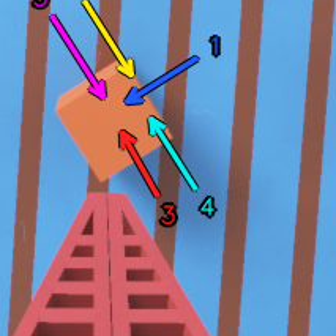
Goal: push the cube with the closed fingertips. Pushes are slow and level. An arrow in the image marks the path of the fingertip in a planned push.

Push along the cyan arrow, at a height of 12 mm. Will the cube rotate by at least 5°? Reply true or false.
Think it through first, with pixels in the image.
The push goes from [195, 188] to [151, 119].
In the image, it goes mostly up.
The center of mass is at [112, 116].
The push's line passes right of the center of mass.
Pushing up, right of the center of mass, turns it counterclockwise.
Answer: true
